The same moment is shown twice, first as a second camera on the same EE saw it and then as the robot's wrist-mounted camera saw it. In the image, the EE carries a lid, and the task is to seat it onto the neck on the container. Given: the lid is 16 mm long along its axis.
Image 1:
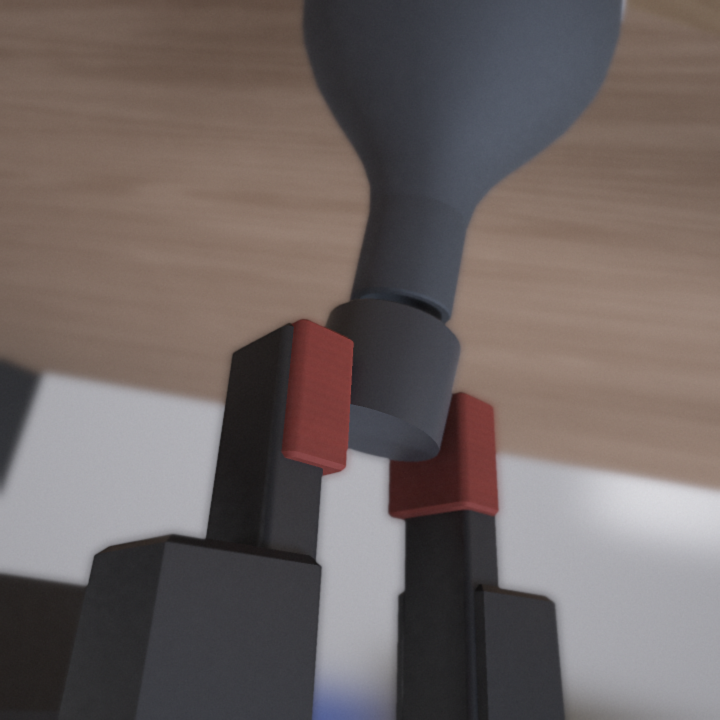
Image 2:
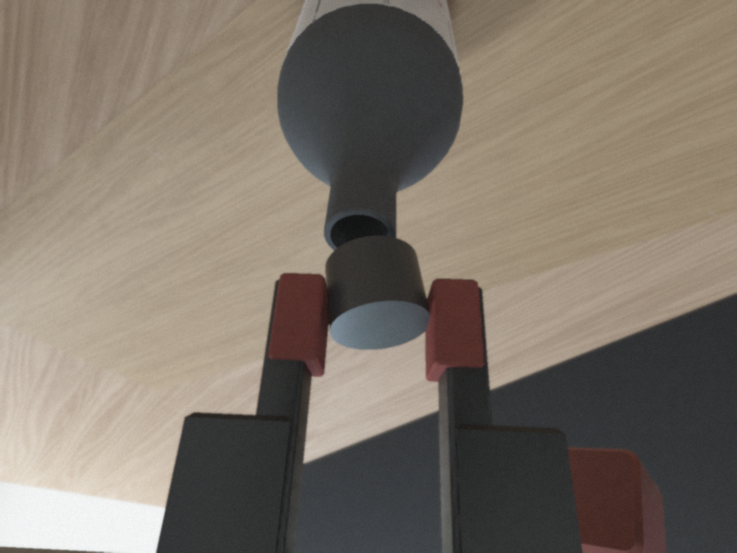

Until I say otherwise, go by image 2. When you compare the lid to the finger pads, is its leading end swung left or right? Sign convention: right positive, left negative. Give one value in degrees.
-9
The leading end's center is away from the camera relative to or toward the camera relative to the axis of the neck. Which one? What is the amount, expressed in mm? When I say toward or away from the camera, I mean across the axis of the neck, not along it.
away, 3 mm
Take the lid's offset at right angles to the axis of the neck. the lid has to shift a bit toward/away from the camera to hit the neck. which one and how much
toward, 3 mm
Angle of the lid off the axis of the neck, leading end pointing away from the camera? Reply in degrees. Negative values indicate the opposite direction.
-4
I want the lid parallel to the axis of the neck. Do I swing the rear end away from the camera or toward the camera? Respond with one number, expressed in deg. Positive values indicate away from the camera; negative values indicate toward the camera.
-4
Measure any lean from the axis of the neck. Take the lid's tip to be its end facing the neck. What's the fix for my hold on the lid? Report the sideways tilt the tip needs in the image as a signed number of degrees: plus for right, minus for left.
9°
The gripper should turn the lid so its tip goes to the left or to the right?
So the tip goes to the right.
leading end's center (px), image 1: (393, 335)
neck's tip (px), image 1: (399, 310)
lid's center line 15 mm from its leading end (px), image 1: (367, 430)
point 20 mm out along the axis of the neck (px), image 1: (374, 436)
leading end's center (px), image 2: (371, 264)
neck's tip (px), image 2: (360, 236)
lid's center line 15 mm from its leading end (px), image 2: (380, 325)
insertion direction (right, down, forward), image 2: [0.04, -0.78, 0.62]
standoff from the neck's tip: 6 mm
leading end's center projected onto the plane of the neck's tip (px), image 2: (372, 246)
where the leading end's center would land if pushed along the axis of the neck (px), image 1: (400, 301)
